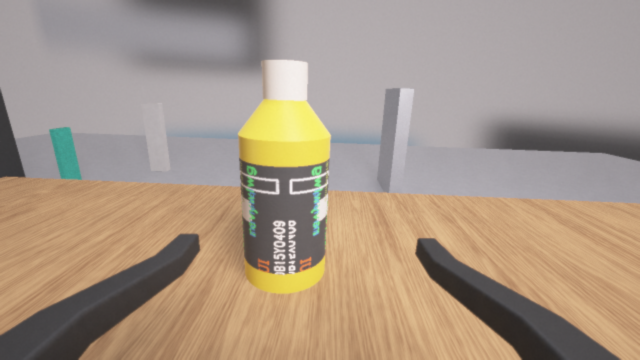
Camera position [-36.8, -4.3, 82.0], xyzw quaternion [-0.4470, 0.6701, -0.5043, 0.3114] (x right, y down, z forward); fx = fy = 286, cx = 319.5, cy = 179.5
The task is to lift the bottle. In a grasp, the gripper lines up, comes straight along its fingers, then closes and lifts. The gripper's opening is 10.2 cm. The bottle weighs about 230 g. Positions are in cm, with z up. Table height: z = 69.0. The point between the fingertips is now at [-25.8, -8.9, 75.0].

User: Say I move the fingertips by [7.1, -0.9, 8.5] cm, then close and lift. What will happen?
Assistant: It's held firmly, and lifts cleanly.
